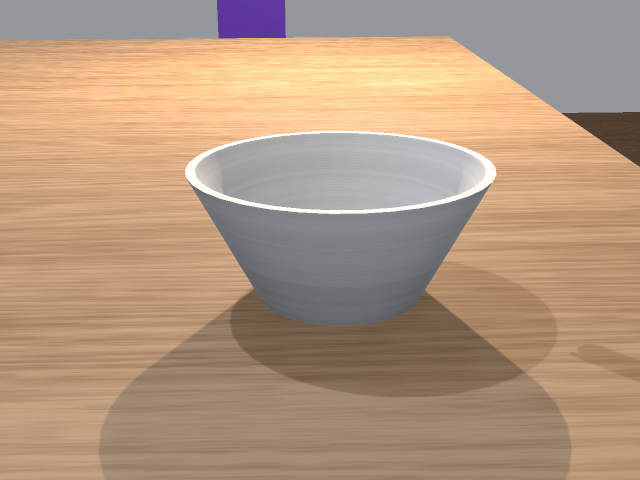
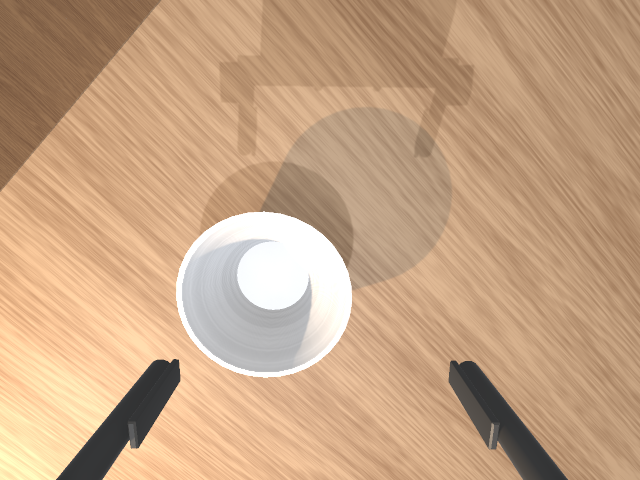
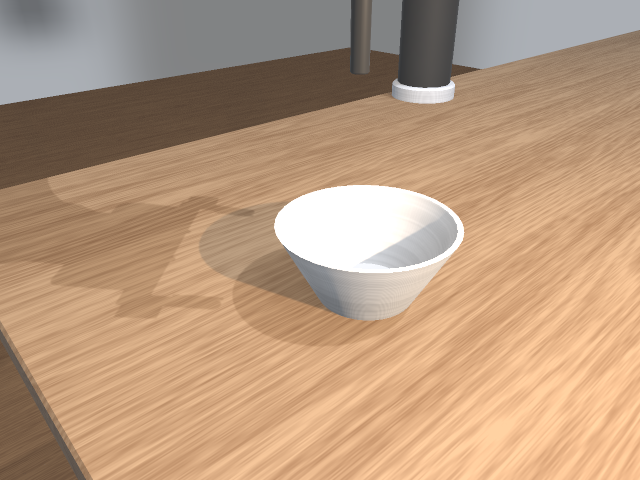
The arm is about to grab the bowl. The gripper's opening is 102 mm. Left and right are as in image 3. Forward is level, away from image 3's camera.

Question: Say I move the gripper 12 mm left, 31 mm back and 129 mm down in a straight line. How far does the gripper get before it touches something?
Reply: About 96 mm
